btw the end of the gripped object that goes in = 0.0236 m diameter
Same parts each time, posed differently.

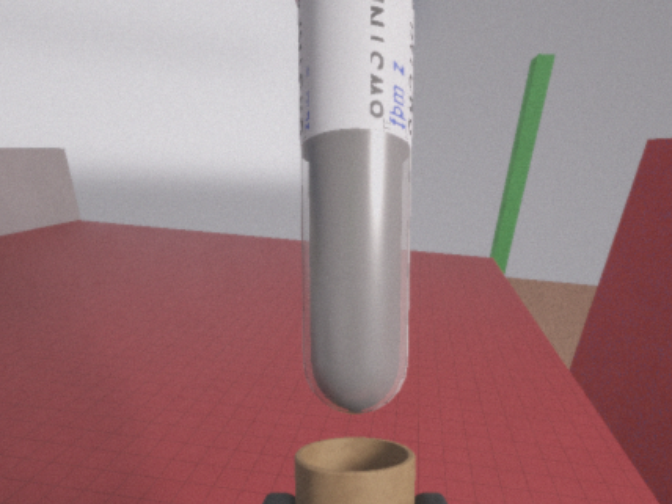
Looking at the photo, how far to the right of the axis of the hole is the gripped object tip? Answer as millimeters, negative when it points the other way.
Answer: 0.1

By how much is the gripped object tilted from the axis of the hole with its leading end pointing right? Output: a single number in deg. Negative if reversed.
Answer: 0

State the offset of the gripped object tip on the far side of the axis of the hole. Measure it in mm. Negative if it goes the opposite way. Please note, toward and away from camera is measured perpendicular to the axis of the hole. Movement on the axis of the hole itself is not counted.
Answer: -0.5

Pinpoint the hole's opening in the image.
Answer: [354, 452]

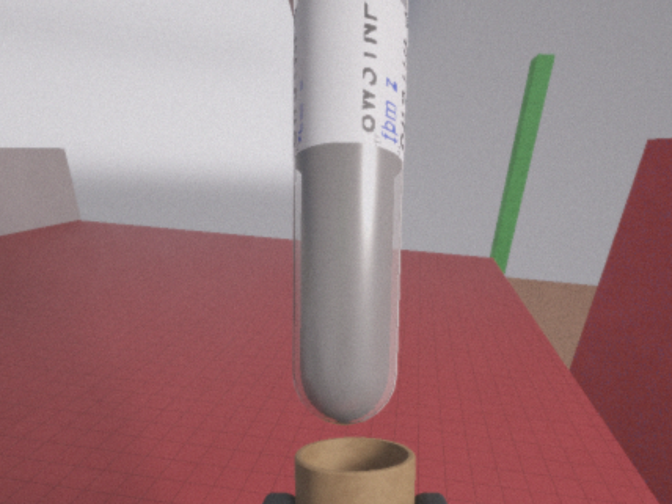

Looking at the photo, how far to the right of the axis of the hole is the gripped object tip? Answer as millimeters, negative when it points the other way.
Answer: -2.5

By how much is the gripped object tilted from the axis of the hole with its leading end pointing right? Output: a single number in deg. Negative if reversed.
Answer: -1

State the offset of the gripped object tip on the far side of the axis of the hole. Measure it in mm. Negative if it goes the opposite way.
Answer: -1.2

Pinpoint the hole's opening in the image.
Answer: [354, 452]

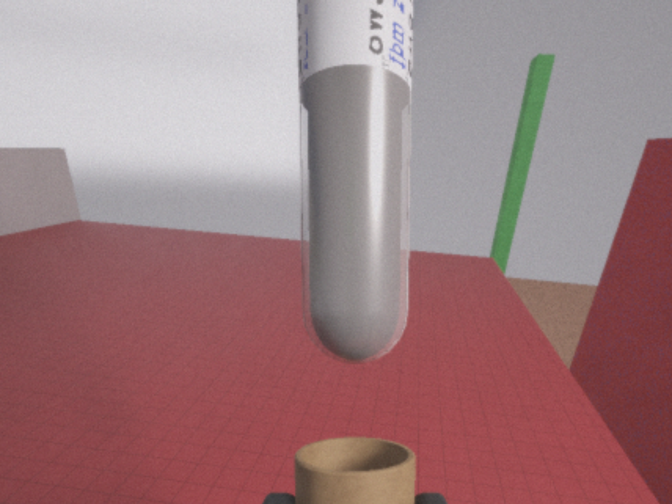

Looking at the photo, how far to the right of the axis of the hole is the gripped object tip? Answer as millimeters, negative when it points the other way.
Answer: 0.0

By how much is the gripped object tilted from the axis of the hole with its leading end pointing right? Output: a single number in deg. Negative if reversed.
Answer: 0

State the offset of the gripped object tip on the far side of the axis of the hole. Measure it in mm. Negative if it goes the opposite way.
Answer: 0.0

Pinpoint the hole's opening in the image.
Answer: [354, 452]

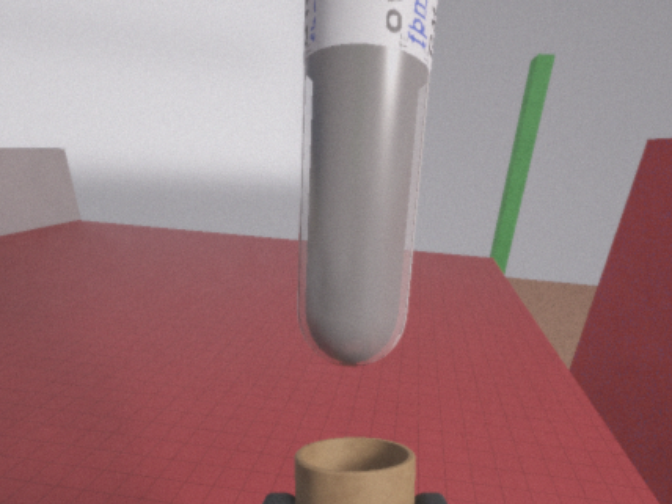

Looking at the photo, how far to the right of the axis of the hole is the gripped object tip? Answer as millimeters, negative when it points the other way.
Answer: -1.4

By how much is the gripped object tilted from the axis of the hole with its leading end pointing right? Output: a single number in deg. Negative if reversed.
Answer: -4

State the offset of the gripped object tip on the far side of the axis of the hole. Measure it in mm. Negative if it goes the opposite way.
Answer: -2.1

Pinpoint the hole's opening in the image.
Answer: [354, 452]

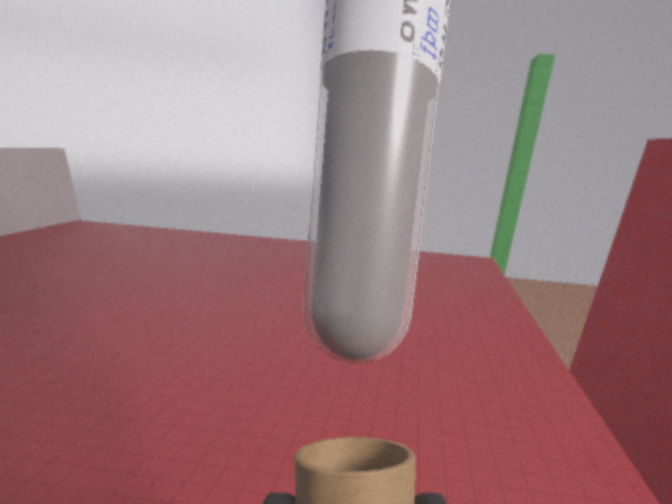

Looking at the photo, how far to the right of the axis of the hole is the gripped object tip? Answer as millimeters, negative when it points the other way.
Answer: -0.6

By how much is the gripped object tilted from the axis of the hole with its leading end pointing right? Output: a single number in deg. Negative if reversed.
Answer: -6

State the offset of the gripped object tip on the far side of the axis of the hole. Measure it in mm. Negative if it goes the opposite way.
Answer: -1.8

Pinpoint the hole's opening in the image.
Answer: [354, 452]

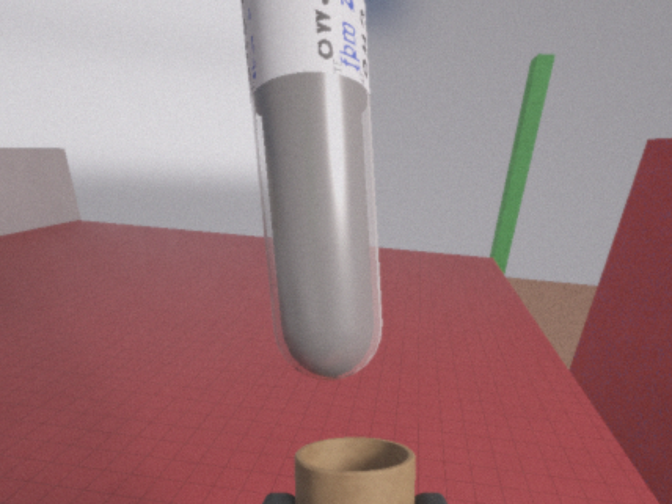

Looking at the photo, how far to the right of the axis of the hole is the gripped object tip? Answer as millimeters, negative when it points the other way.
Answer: -5.1

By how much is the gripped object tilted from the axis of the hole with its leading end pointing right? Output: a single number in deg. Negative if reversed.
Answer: 4

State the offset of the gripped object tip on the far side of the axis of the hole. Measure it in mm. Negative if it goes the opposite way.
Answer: -2.4

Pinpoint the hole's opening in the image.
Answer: [354, 452]

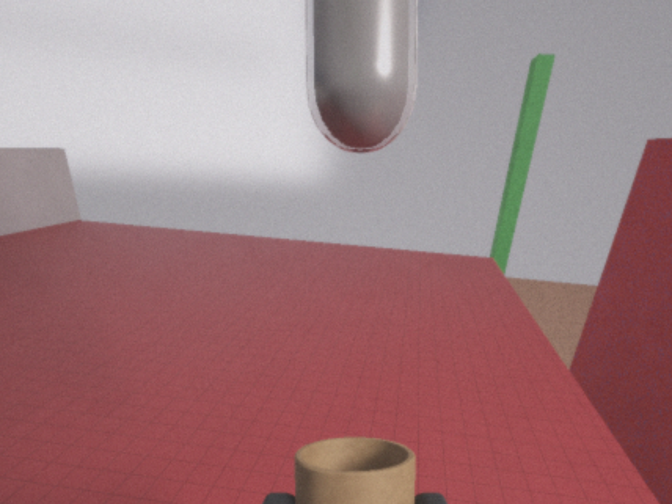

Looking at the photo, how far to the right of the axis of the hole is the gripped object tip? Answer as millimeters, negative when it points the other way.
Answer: 1.3

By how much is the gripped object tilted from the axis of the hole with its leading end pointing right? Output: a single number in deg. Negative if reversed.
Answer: 0

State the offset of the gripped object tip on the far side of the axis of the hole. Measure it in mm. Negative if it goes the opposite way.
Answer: 1.7

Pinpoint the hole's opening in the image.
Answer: [354, 452]

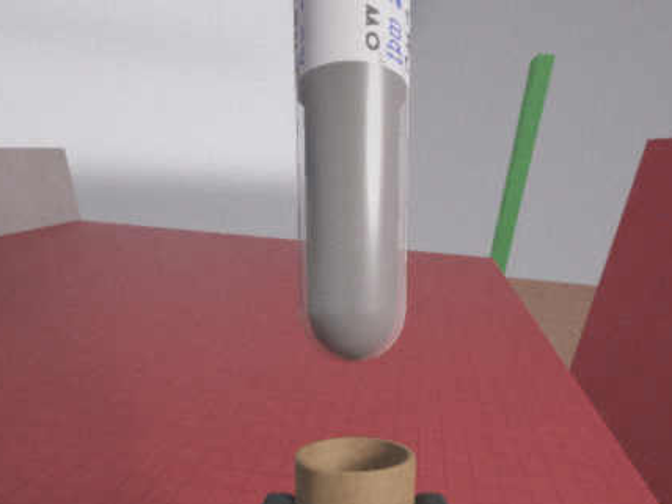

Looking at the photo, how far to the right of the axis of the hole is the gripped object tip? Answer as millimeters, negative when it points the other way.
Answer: -0.5

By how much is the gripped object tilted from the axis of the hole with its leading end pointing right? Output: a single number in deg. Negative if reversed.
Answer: 0

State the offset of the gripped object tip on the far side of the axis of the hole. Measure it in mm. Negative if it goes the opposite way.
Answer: -0.6

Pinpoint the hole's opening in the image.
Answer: [354, 452]
